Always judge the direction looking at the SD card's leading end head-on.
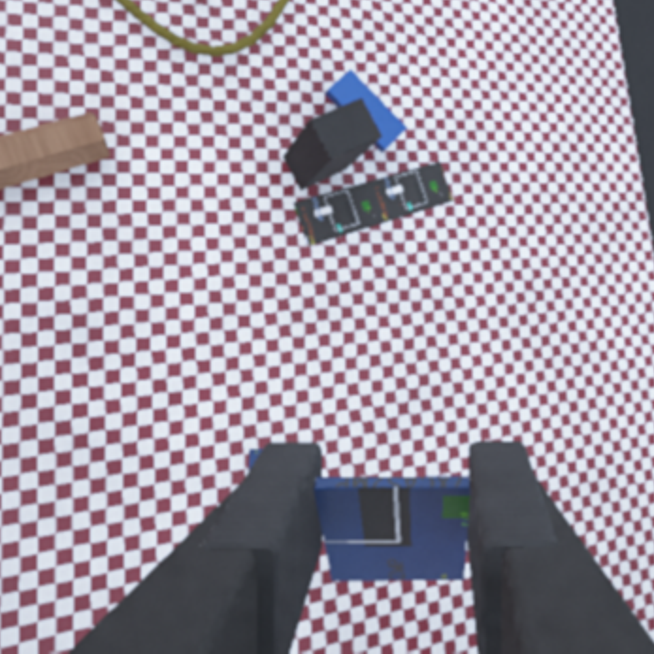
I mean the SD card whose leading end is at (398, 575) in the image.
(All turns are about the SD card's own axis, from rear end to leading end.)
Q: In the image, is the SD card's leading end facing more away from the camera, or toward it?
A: away
